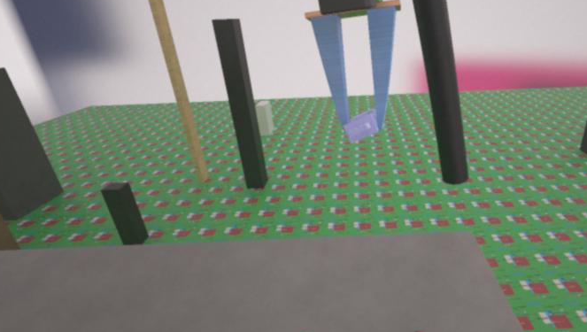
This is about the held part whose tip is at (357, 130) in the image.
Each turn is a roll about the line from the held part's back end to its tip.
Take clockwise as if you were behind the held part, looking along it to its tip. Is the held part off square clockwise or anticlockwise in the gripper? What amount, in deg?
20° clockwise

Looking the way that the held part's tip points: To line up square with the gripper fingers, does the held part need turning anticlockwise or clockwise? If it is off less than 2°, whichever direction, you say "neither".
anticlockwise
